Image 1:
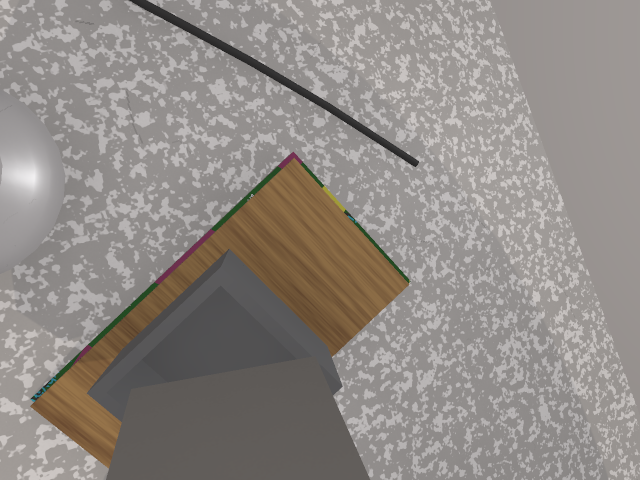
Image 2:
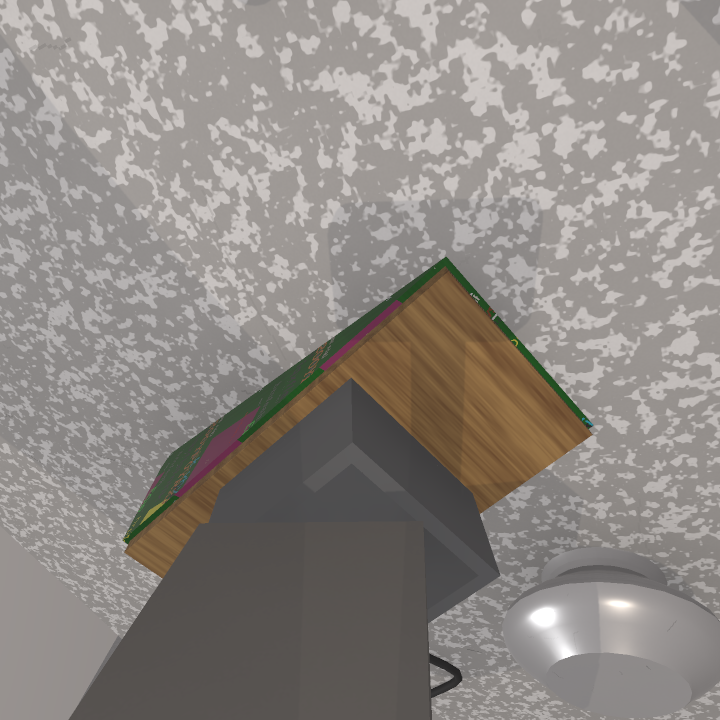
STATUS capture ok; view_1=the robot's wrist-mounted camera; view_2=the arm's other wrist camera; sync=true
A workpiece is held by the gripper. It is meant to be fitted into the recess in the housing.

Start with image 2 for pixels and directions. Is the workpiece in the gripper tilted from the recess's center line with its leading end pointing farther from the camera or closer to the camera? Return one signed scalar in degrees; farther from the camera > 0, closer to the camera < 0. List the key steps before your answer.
If it were straight, the workpiece would be seen about 49° from end-on
It's seen about 42° from end-on
Its tail end leans 49 - 42 = 7° closer to the camera, so its leading end points farther from the camera
So: 7
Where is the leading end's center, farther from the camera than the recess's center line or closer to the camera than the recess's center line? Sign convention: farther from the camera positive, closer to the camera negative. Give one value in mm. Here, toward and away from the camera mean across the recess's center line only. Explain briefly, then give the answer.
Image 2: leading end at [319, 615], recess at [347, 574]
Image 1: leading end at [236, 444], recess at [219, 389]
Let g be the gap along the axis, d the offset away from image 2's camera, and s the offset to the right in image 2
s ≈ -7.0 mm
In image 2 it looks 9.2 mm out along the axis: 0.71 g + 0.7 d + 0.02 s = 9.2
In image 1 it looks 14.7 mm out along the axis: 0.47 g - 0.87 d + 0.15 s = 14.7
Solving: g = 20.2 mm, d = -7.2 mm
So: -7.2
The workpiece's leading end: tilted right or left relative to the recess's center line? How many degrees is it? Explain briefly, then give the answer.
Leading end at [319, 615]
20 mm back along its center line: [303, 686]
If it were straight, that would be at [315, 696]
The difference has a component of 11.8 px left
At about 4.88 px/mm, that's 11.8 / 4.88 = 2.4 mm
Its tail end leans asin(2.4 / 20) = 7° that way, so its leading end points right
So: Right, 7 degrees
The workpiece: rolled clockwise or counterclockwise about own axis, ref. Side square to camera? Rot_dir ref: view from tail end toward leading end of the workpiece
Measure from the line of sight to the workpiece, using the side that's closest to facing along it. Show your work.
Across its leading end, its midline runs from [215, 614] to [427, 616]
Square to the camera, that would run from [215, 590] to [424, 641]
So it's rolled about 16° counterclockwise
So: Counterclockwise
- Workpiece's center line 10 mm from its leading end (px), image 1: [238, 469]
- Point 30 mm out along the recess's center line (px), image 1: [209, 442]
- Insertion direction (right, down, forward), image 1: [-0.13, -0.15, 0.98]
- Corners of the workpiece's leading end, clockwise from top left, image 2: [200, 522], [423, 520], [431, 703], [230, 698]
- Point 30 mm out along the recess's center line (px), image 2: [347, 674]
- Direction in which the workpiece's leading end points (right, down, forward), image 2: [0.09, -0.28, 0.96]
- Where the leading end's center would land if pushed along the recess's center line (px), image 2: [322, 554]
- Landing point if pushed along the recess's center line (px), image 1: [240, 408]
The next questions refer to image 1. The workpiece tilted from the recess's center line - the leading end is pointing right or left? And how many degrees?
Left, 8 degrees
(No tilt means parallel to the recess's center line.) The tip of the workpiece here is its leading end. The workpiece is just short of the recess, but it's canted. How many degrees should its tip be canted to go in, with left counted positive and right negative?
-8°
